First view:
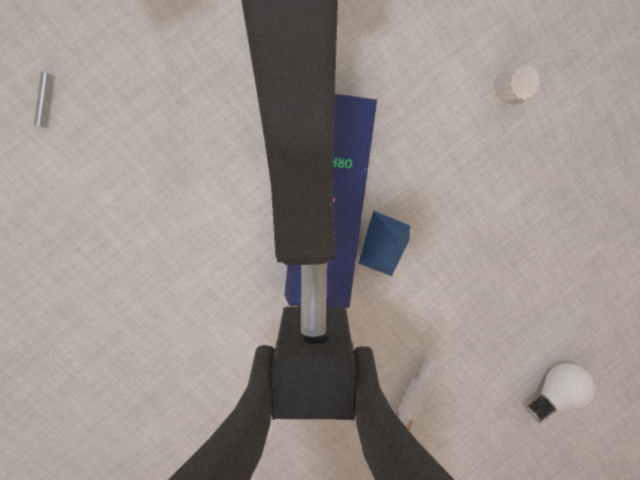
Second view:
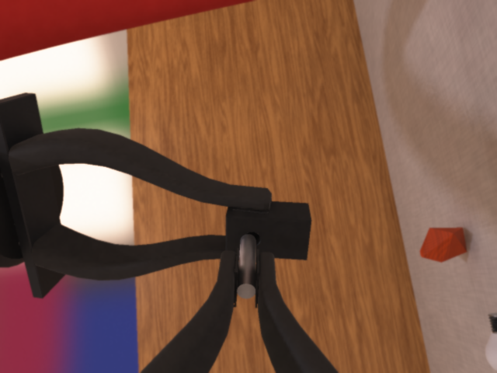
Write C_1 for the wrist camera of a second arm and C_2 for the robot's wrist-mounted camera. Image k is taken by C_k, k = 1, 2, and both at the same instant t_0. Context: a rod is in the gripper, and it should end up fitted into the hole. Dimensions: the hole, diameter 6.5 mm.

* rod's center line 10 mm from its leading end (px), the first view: (313, 293)
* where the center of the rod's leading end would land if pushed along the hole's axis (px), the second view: (248, 237)
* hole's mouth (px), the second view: (252, 239)
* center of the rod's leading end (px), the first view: (313, 331)
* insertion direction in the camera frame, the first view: [-0.01, 0.97, 0.23]
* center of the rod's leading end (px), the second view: (248, 240)
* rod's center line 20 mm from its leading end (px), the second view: (247, 271)
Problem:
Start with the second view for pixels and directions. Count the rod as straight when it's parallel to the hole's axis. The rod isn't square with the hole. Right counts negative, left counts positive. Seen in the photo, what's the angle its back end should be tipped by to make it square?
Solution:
2.4°
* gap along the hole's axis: 2 mm
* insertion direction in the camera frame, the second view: [0.06, -0.42, 0.91]
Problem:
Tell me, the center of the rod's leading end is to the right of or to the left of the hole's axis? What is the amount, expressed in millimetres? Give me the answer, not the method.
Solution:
left, 2 mm
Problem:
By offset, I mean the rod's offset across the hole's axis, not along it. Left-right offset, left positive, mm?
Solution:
2 mm
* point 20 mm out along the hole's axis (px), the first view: (317, 261)
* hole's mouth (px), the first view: (316, 338)
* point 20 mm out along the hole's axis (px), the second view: (249, 269)
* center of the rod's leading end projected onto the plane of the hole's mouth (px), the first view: (313, 340)
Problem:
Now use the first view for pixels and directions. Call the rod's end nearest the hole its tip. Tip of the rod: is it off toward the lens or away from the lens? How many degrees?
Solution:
Toward the lens, 2.4°
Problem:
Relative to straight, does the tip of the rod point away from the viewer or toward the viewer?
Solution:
toward
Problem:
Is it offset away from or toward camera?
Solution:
Toward
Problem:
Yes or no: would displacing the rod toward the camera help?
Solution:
No
